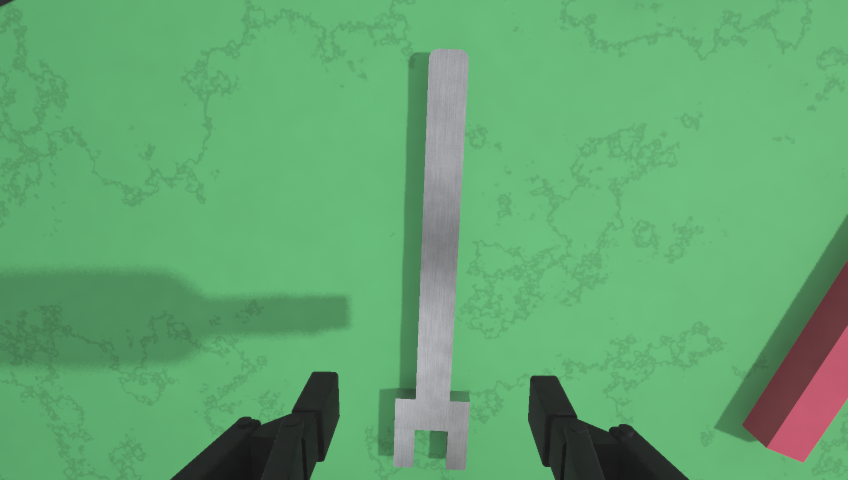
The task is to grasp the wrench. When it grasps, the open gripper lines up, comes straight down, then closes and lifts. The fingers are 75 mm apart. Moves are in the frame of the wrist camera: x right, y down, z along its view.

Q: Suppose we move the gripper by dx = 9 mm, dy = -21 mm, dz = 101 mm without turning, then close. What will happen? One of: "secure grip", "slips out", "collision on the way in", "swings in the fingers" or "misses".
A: secure grip

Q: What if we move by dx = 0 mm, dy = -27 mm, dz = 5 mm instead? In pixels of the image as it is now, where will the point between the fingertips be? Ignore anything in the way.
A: (432, 326)

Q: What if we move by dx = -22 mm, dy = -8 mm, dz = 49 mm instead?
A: (387, 347)

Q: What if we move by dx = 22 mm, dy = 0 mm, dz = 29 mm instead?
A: (479, 375)

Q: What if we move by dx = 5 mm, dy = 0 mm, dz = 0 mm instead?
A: (446, 397)
